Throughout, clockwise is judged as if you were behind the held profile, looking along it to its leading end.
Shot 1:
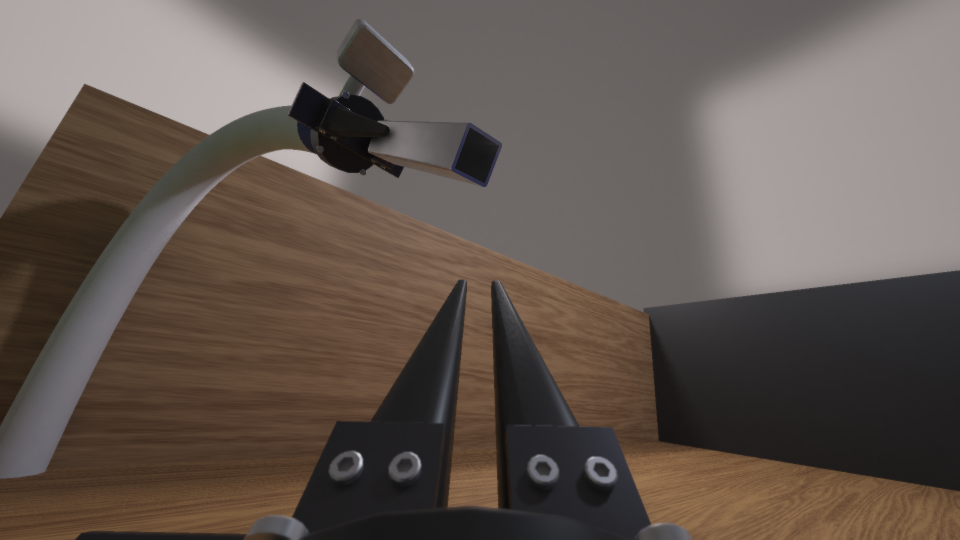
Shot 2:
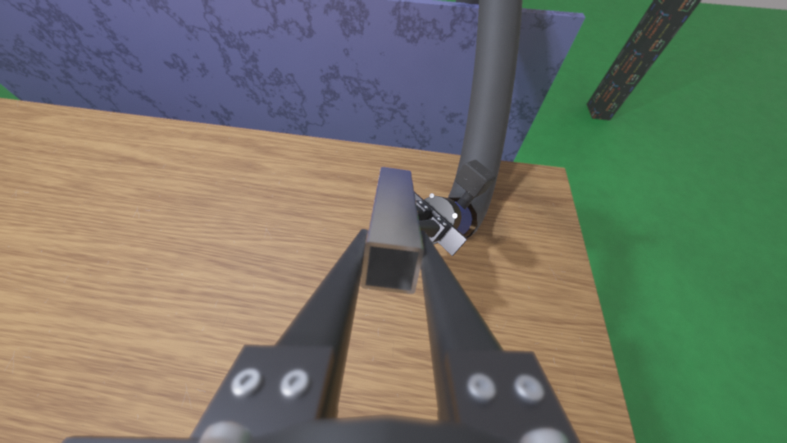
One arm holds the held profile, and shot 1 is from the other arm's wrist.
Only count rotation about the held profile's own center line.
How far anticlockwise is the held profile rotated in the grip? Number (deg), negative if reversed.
-6

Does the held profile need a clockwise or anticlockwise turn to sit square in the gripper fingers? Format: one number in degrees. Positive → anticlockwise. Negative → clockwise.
6
